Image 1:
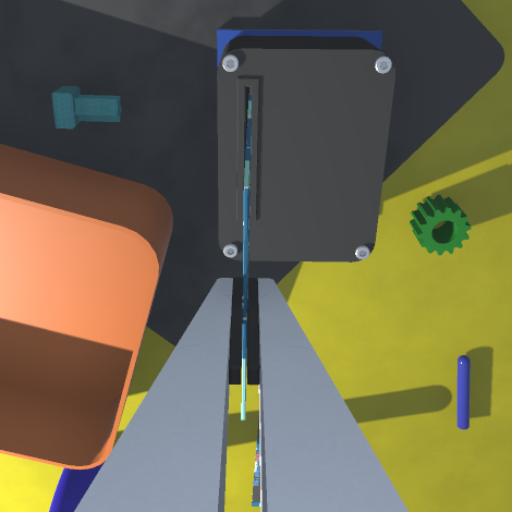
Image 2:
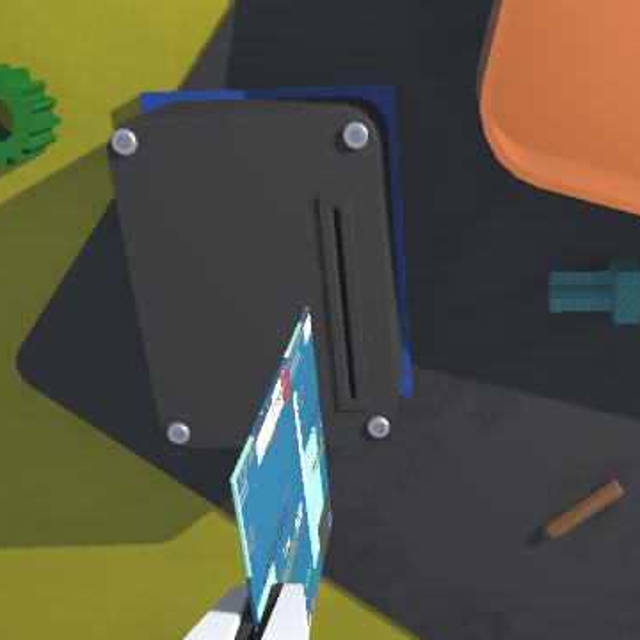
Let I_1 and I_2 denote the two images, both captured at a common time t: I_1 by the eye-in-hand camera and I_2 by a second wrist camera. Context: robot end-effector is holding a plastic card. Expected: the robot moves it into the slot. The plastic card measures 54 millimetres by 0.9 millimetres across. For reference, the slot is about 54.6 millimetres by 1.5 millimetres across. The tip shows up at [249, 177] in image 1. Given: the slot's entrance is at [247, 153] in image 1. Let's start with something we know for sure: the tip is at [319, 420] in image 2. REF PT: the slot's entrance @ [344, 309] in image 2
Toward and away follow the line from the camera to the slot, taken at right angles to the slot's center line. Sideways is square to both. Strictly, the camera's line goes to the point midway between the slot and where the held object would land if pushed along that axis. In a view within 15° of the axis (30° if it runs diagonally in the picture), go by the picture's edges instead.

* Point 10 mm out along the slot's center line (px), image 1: [247, 160]
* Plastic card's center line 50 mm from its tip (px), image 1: [247, 240]
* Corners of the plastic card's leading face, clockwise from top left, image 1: [248, 98], [251, 98], [249, 247], [246, 247]
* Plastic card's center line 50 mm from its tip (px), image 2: [289, 523]
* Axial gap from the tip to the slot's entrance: 58.5 mm
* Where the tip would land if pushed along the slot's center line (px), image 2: [343, 341]
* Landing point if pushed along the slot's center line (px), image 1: [249, 131]

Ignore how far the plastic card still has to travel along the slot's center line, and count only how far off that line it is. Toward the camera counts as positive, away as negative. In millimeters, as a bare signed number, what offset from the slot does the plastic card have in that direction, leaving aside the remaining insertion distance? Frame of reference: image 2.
-9.0
